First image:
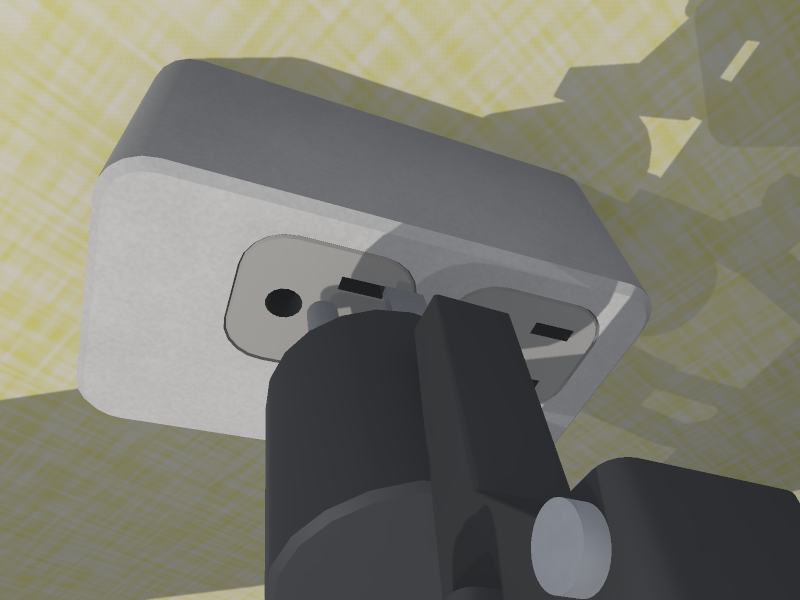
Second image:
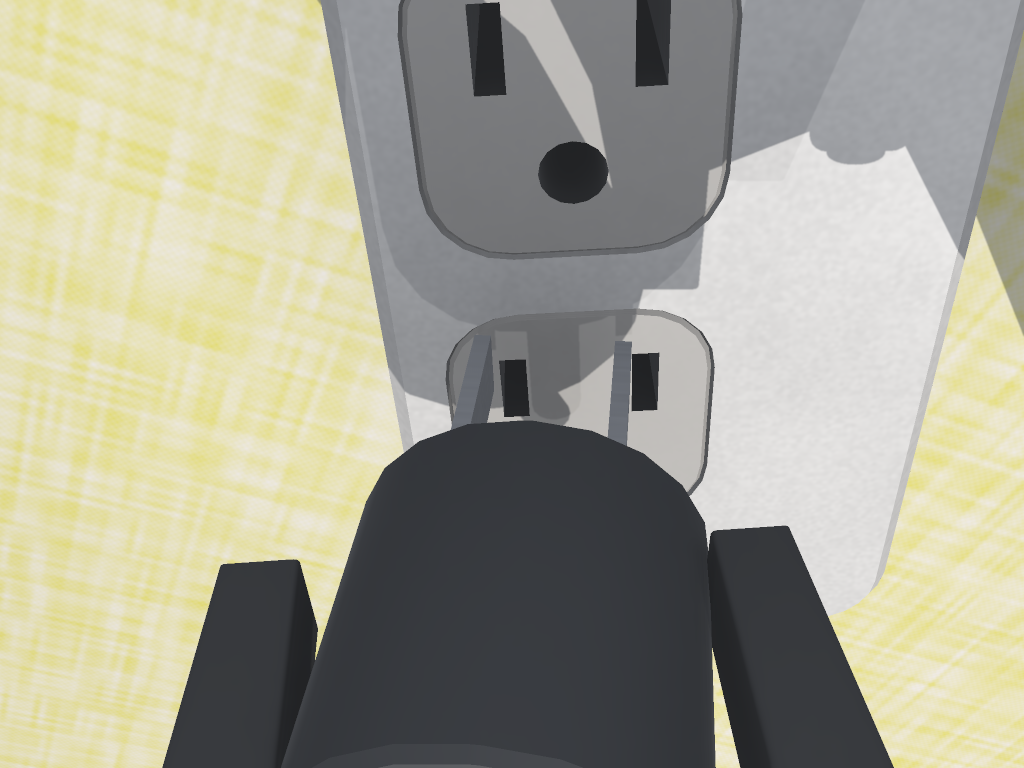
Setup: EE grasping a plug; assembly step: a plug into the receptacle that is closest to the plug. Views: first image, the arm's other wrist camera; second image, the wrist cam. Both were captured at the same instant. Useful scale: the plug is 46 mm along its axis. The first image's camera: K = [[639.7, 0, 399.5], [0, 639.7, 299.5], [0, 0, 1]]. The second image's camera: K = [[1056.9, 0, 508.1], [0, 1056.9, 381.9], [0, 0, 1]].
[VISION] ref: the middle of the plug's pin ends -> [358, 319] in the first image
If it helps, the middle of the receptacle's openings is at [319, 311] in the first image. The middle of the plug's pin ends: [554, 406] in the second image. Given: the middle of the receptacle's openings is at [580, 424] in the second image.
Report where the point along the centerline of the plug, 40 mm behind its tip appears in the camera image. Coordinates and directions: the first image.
[401, 534]

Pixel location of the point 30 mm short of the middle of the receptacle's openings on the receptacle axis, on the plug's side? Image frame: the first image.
[318, 465]

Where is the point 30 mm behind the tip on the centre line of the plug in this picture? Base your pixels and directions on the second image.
[517, 668]

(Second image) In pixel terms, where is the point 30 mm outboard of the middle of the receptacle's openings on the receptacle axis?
[598, 682]

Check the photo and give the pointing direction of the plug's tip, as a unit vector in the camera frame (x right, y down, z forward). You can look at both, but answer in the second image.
[0.12, -0.62, 0.77]

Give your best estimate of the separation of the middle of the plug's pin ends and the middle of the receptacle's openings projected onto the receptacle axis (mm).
3 mm

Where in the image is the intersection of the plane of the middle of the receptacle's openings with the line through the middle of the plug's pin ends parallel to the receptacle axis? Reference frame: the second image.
[553, 384]

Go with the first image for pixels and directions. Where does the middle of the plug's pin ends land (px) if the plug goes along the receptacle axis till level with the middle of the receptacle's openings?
[357, 306]

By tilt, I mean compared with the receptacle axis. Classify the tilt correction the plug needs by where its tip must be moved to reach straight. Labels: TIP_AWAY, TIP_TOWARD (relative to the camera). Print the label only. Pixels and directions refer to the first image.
TIP_TOWARD

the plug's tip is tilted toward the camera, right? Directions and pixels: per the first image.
no

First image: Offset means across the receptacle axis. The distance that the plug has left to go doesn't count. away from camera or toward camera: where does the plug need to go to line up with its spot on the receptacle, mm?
away from camera, 1 mm

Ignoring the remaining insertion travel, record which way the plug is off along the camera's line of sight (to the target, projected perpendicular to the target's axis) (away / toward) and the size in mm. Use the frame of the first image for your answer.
Toward, 1 mm

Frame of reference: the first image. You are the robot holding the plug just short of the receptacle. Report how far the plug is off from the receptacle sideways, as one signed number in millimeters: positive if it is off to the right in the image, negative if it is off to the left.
+6 mm

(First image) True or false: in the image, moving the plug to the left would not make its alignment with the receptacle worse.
True

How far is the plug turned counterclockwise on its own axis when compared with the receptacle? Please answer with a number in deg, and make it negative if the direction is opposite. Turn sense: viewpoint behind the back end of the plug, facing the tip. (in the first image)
-1

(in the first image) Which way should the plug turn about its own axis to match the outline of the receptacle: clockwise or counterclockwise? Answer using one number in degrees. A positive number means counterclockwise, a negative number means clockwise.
1
